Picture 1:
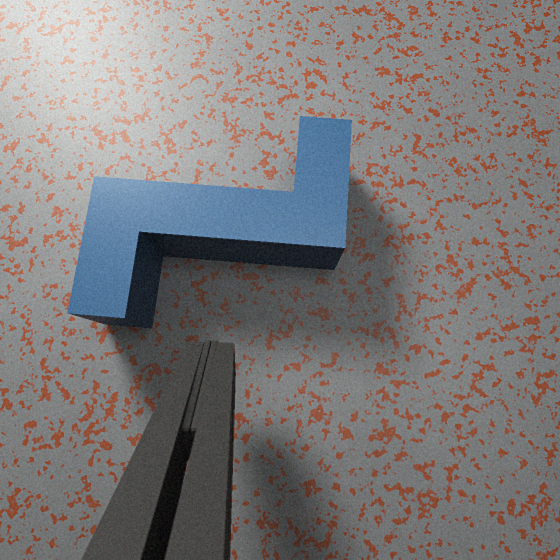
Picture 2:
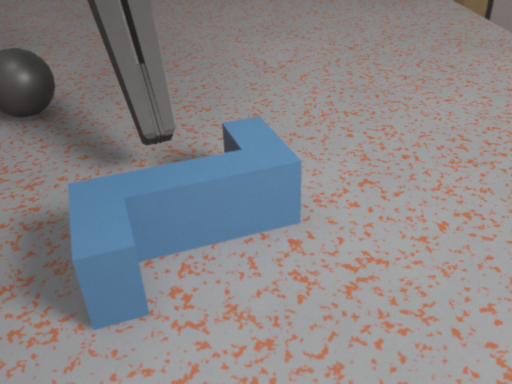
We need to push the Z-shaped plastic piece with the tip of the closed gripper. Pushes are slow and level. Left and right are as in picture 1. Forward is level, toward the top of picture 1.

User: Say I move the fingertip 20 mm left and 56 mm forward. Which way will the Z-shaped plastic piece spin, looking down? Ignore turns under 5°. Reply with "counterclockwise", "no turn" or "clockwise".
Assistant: clockwise

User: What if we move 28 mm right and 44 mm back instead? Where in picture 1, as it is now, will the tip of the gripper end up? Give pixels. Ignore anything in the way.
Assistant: (308, 513)

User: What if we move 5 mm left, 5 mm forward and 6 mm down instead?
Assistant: (200, 338)

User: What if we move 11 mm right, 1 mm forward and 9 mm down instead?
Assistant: (251, 351)
